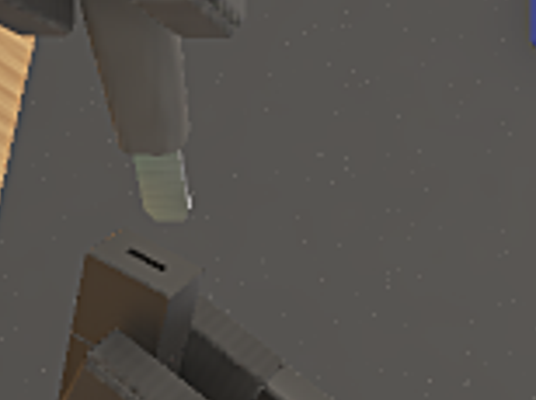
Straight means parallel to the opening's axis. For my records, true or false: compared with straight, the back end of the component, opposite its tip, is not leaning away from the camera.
True
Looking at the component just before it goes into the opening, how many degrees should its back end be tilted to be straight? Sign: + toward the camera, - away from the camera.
-8°
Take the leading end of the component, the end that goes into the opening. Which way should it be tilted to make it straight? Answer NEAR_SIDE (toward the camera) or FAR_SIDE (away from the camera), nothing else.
NEAR_SIDE
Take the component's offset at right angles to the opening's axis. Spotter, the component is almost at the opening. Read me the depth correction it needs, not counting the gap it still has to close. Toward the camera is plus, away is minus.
-4.2 mm
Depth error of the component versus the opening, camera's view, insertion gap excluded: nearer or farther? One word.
nearer
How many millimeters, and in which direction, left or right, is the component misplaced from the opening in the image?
2.4 mm, right
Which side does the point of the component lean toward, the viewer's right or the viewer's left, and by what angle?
The viewer's right, 18°
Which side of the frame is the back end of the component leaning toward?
Left
